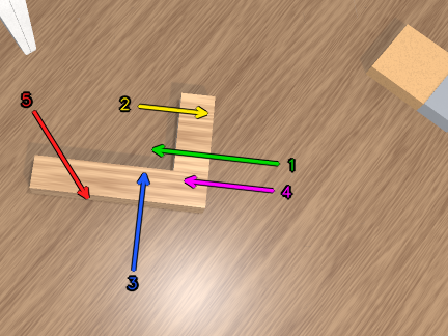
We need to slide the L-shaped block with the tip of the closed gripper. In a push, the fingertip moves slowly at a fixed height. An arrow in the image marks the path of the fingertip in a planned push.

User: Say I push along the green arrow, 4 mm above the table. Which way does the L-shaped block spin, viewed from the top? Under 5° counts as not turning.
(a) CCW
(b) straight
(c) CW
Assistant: a
